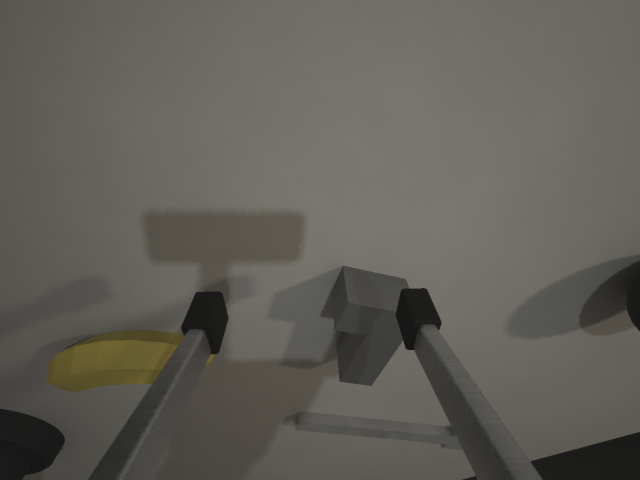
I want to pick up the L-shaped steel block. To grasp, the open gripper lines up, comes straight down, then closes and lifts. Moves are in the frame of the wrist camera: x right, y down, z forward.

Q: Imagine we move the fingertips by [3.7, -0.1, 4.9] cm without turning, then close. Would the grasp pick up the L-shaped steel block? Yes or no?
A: No

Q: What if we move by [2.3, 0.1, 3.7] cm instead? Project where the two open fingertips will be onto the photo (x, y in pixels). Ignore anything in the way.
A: [293, 291] and [424, 289]

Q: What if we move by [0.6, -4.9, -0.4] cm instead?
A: [238, 180] and [416, 178]
